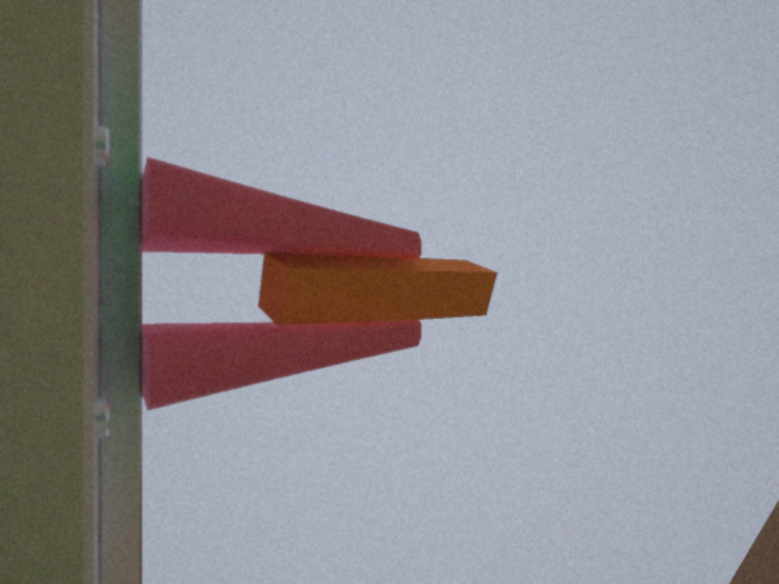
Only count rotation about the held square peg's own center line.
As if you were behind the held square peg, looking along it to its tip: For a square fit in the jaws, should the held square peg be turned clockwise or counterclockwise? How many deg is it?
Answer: 20° counterclockwise

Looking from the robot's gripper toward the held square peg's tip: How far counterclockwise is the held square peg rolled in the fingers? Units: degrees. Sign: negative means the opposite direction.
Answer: -20

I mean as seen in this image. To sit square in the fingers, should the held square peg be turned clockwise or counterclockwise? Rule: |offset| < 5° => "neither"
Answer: counterclockwise

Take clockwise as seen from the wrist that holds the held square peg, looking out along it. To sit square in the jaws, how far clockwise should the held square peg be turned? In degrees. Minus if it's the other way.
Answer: -20
